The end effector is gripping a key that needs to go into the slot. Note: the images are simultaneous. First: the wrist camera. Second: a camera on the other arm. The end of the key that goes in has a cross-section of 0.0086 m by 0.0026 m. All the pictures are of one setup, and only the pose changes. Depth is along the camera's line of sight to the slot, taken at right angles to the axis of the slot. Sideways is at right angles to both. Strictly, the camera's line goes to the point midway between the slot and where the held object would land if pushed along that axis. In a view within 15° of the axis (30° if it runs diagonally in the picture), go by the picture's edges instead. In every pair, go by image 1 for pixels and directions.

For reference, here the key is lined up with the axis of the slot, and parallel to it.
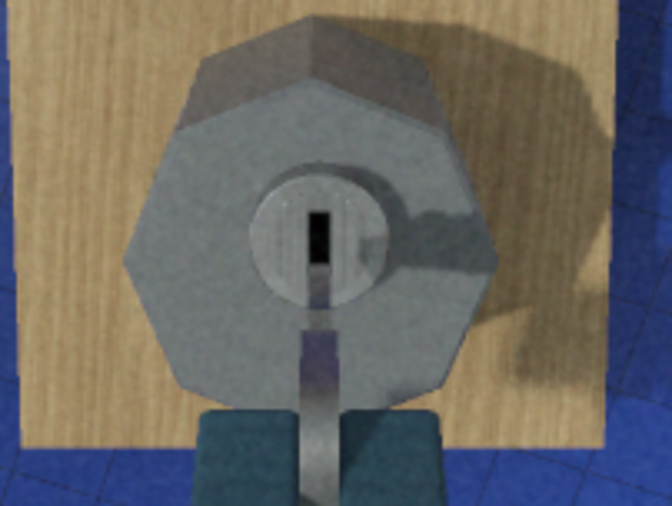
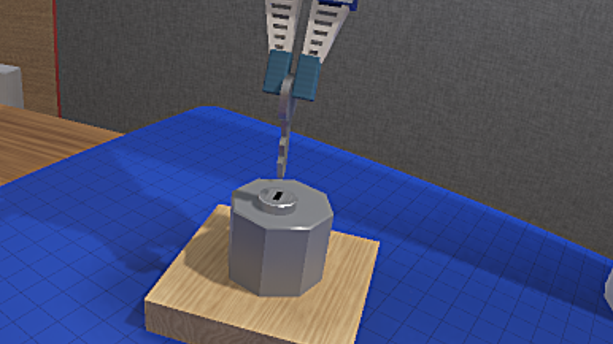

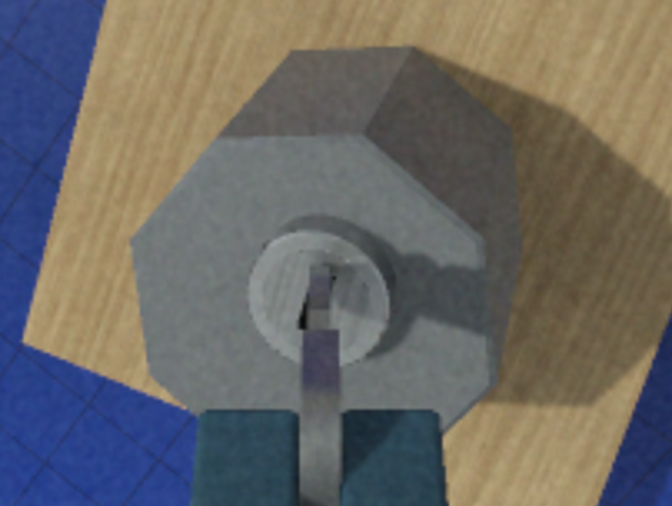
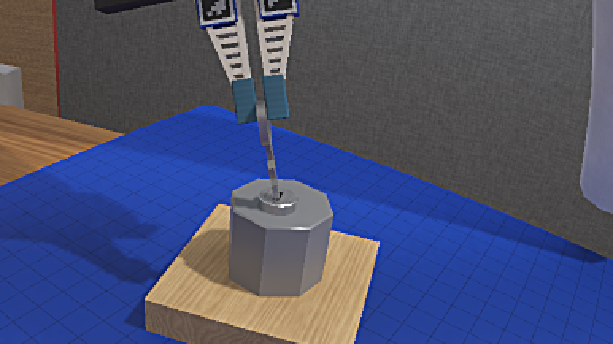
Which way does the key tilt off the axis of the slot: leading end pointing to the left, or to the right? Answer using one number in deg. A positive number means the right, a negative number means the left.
-11
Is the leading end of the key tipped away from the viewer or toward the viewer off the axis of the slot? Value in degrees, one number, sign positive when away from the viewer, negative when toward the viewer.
9
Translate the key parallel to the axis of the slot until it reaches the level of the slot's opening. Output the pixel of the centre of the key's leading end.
[321, 269]

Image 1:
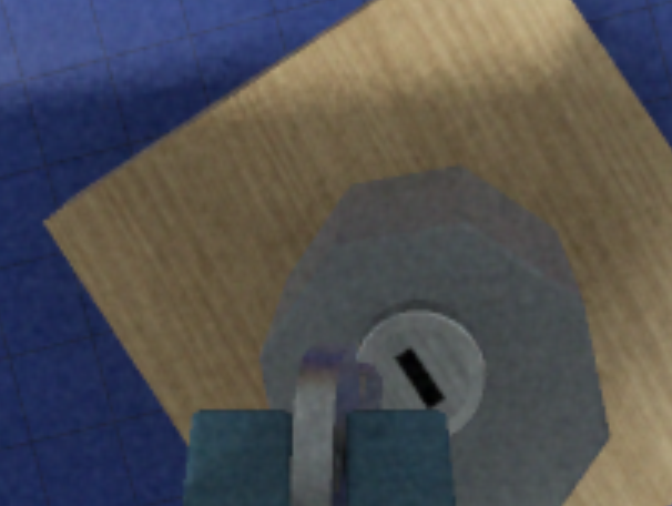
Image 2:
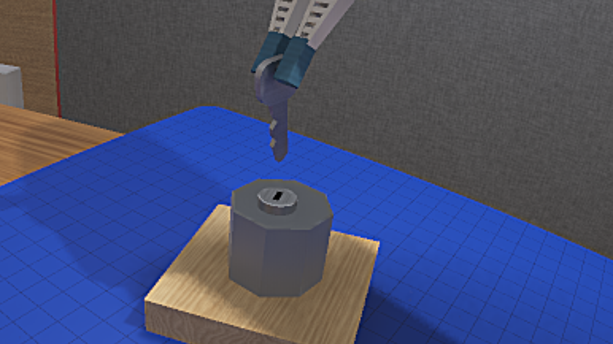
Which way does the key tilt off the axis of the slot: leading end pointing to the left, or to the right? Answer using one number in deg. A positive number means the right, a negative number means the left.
4
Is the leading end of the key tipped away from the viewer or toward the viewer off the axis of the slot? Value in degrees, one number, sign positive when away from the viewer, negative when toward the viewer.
11
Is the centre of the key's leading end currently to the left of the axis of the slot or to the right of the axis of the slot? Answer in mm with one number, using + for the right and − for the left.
-6
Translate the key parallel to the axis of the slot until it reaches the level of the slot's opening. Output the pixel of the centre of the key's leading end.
[378, 324]
